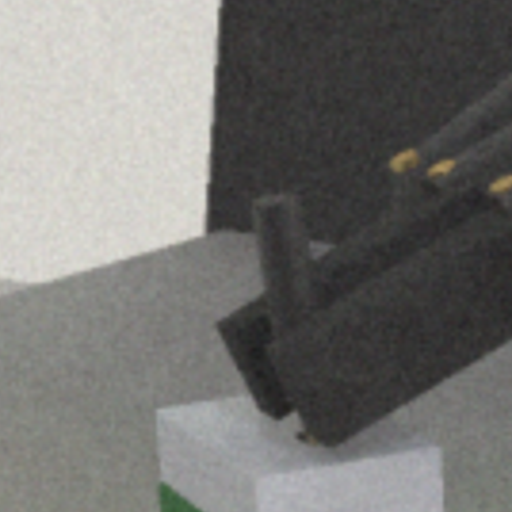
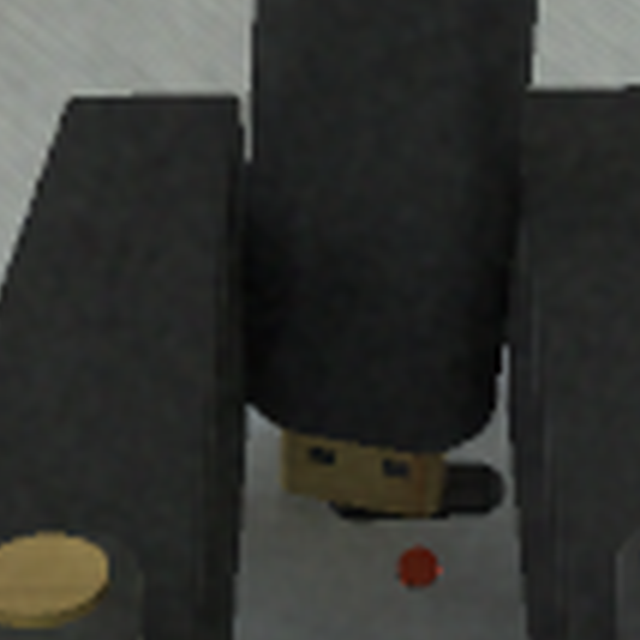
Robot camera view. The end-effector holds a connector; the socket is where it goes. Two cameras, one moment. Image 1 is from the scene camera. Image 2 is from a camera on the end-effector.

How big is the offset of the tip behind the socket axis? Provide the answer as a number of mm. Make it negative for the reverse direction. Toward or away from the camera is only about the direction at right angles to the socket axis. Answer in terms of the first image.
-2.5

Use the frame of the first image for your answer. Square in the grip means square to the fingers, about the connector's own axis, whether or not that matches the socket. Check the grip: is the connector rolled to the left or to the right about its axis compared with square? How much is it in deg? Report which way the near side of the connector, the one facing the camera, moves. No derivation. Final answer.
Left, 10°

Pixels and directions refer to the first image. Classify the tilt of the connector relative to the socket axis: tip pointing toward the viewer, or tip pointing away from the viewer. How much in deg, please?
Toward, 4°

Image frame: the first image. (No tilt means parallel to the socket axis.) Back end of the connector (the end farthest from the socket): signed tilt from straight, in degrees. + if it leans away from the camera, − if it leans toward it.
4°

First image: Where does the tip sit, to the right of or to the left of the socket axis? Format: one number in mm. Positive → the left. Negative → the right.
-1.1

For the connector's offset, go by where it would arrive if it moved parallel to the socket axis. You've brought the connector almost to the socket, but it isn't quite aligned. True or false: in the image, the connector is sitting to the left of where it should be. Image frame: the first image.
False

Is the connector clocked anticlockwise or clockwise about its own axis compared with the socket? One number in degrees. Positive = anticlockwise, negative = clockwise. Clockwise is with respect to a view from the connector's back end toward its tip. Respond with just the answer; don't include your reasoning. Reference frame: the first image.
-11

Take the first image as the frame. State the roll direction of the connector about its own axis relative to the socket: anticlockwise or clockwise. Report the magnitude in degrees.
Clockwise, 11°
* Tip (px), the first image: [316, 439]
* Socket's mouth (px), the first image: [309, 438]
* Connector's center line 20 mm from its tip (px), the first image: [294, 314]
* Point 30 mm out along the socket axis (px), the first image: [296, 251]
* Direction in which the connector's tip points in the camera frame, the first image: [0.17, 0.98, 0.14]
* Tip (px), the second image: [360, 488]
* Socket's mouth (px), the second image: [415, 491]
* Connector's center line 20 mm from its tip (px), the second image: [381, 188]
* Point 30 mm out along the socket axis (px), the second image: [393, 60]
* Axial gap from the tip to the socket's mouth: 0.5 mm
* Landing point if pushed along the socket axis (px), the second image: [360, 495]
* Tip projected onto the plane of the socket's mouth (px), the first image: [316, 442]

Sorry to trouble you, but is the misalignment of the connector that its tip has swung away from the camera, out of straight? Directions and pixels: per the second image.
No

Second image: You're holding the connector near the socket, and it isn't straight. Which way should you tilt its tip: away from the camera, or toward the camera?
away
